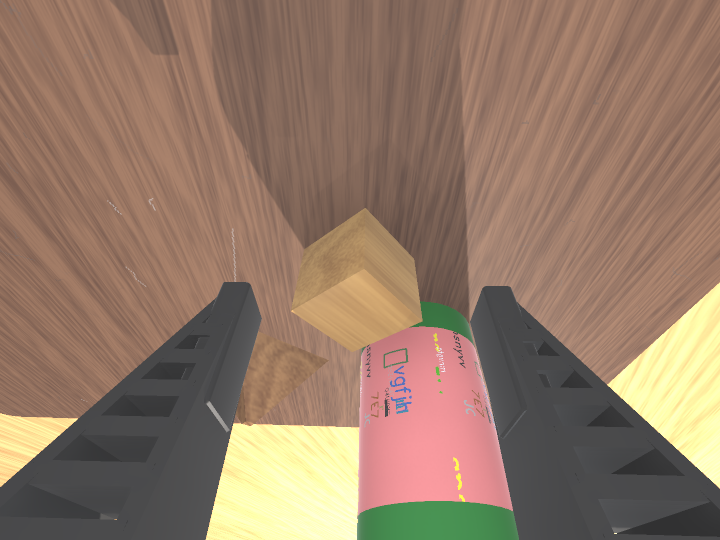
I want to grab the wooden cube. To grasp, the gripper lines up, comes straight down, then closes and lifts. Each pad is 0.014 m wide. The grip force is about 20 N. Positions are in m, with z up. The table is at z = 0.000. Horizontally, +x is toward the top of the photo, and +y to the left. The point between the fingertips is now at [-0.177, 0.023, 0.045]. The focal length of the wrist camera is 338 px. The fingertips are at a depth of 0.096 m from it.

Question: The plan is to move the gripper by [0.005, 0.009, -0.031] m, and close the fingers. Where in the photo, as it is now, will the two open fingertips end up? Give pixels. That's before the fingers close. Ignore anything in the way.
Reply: [249, 220] and [431, 222]

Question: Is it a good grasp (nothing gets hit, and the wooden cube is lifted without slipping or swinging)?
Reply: No
